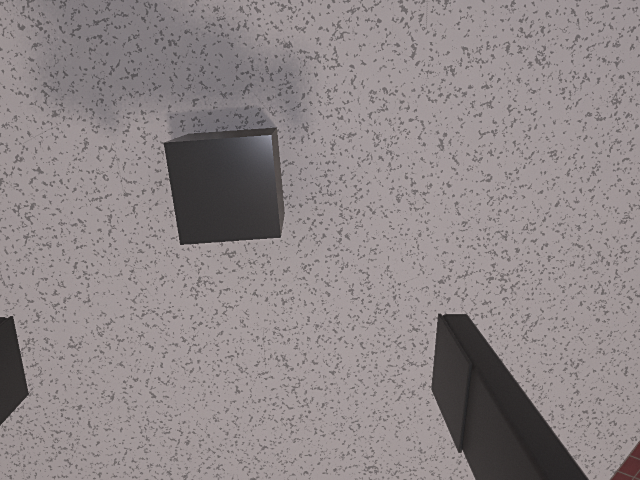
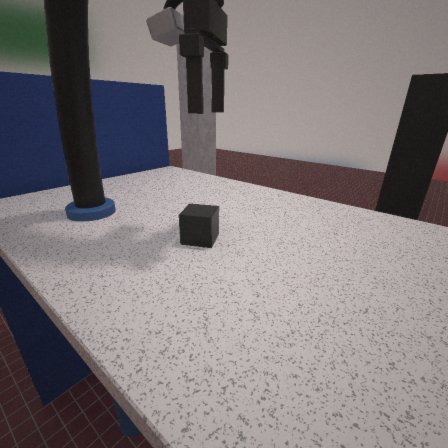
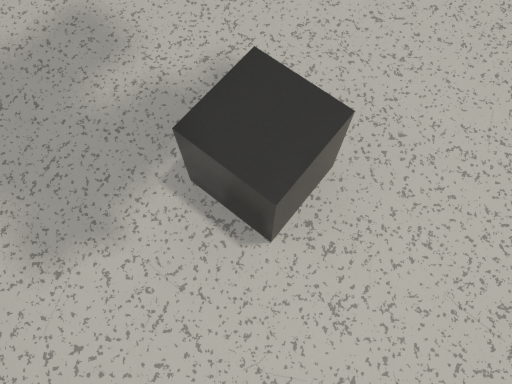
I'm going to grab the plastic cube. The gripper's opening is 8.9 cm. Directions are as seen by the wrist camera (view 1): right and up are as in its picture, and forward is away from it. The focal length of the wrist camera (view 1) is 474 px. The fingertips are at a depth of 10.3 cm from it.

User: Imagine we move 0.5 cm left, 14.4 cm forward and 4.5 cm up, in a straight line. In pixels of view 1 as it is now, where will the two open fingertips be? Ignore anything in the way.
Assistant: (187, 201) and (358, 201)

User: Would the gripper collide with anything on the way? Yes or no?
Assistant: Yes

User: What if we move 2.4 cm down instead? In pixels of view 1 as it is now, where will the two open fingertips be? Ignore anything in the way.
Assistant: (21, 469) and (434, 462)

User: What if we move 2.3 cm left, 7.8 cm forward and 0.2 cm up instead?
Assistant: (89, 300) and (325, 299)
